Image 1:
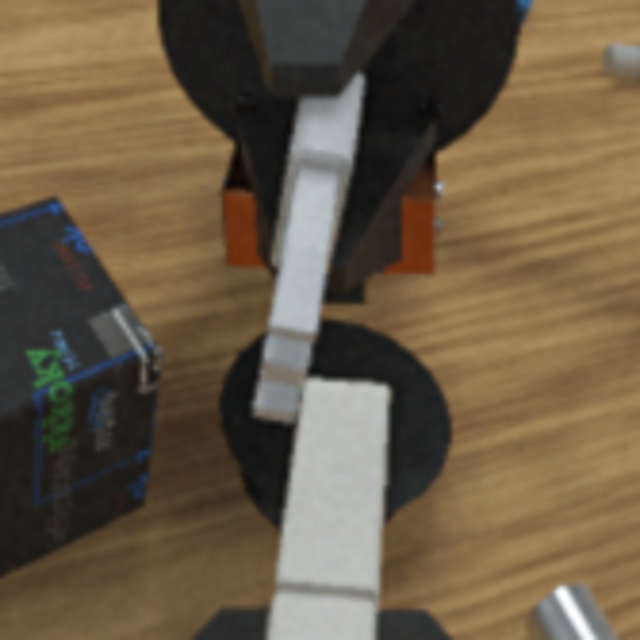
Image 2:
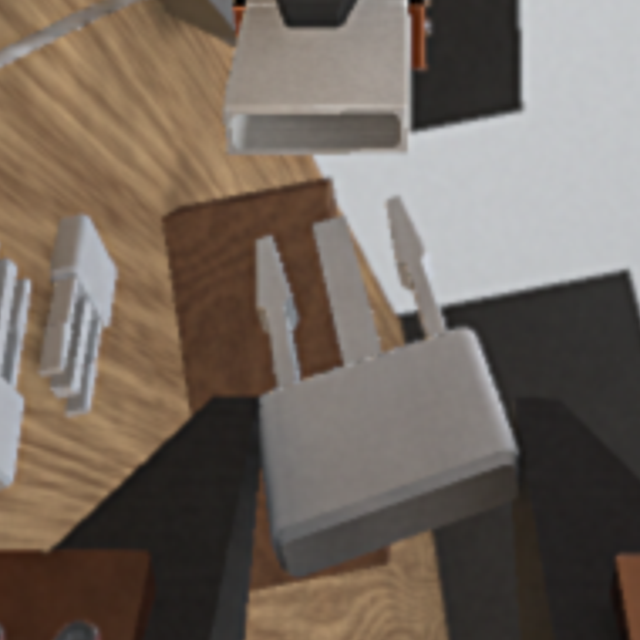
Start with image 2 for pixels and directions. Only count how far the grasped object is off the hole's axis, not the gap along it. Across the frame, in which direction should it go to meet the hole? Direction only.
left
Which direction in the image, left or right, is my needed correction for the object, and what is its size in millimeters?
Left, 3.8 mm
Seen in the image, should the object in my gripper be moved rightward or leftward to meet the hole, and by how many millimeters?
Leftward, 3.8 mm
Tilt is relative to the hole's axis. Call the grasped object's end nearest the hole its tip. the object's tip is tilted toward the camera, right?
no
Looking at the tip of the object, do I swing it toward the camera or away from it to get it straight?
Toward
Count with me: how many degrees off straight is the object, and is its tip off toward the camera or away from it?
3 degrees, away from the camera.
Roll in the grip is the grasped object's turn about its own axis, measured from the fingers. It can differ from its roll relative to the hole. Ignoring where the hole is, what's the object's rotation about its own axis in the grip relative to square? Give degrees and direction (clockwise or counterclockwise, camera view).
11° counterclockwise
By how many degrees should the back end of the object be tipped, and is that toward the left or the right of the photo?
13°, toward the left.
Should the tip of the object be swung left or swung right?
It should be swung right.
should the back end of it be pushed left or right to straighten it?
left
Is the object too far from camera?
Yes
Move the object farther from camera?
No
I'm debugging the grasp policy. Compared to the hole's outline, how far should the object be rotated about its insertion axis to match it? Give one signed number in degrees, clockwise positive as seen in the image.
9°
